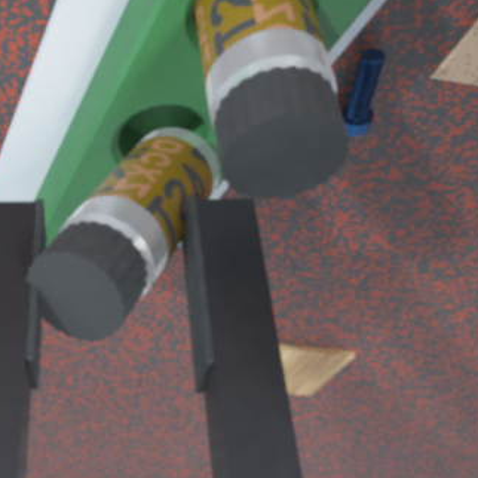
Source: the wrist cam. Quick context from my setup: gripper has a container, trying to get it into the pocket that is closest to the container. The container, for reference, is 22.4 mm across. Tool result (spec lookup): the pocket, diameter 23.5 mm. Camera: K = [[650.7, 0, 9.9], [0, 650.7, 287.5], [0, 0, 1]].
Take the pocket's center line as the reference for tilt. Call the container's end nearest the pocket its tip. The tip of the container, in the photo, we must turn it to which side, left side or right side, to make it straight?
left
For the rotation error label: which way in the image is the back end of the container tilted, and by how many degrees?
Left, 22°
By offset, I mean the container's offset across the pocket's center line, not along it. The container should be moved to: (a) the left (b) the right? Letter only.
a
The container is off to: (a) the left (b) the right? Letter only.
b
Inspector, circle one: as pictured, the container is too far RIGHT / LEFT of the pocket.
Right
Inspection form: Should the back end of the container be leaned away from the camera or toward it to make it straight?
The back end should be leaned 23° away from the camera.
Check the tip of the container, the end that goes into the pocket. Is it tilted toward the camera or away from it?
Away from it
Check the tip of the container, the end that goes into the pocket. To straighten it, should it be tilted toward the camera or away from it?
Toward the camera
